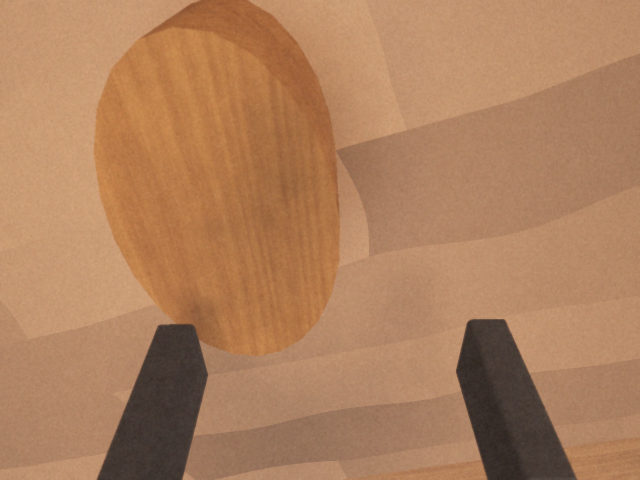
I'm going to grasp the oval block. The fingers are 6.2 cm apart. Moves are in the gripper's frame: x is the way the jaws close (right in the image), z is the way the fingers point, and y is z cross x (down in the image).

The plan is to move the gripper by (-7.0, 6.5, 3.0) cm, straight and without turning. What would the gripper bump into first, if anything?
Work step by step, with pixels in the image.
Path of the gripper's tip: (330, 348) to (148, 405)
Height above the table: 6.9 cm to 3.9 cm
Nothing is in the way.
Answer: Nothing
